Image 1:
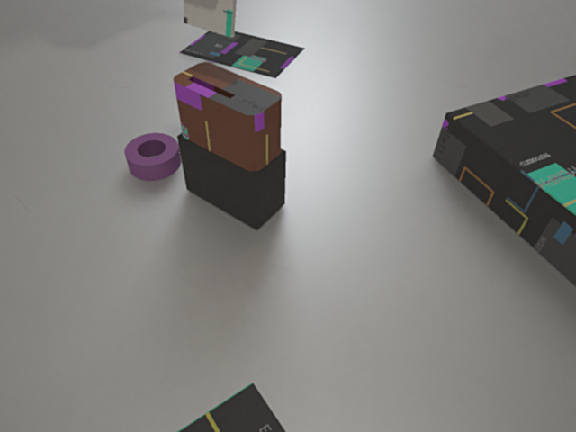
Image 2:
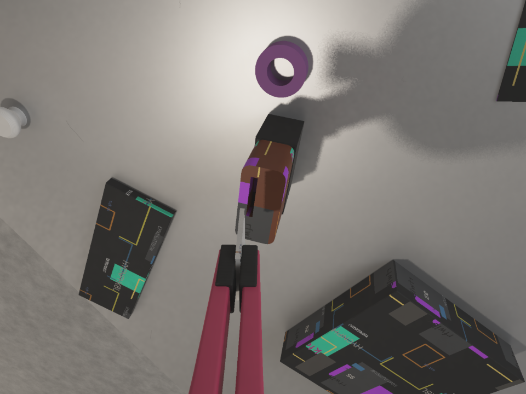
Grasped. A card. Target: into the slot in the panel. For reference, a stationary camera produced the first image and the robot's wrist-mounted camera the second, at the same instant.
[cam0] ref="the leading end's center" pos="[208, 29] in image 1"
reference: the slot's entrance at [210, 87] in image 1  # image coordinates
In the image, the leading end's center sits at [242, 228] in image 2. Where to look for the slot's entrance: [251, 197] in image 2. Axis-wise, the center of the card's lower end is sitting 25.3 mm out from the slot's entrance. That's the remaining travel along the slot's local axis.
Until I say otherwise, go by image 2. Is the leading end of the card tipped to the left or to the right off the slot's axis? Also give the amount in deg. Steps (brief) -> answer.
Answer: Leading end at [242, 228]
30 mm back along its center line: [238, 276]
If it were straight, that would be at [223, 275]
The difference has a component of 14.6 px to the right
At about 2.5 px/mm, that's 14.6 / 2.5 = 5.8 mm
Its rear end leans asin(5.8 / 30) = 11° that way, so its leading end points to the left
Answer: 11° left

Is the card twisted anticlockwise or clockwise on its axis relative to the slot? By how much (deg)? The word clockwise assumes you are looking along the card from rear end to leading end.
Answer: 6° anticlockwise
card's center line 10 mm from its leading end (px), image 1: [209, 3]
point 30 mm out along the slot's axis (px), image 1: [203, 20]
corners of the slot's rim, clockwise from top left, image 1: [187, 79], [192, 76], [235, 95], [230, 98]
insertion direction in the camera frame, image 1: [-0.02, 0.70, 0.71]
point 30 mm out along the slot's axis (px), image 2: [236, 233]
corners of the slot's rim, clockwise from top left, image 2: [250, 176], [257, 178], [252, 217], [245, 215]
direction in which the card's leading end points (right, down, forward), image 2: [0.01, -0.56, 0.83]
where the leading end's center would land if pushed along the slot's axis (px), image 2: [255, 198]
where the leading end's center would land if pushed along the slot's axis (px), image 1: [214, 85]

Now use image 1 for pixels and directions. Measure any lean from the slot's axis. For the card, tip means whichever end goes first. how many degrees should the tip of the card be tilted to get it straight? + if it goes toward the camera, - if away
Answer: -9°
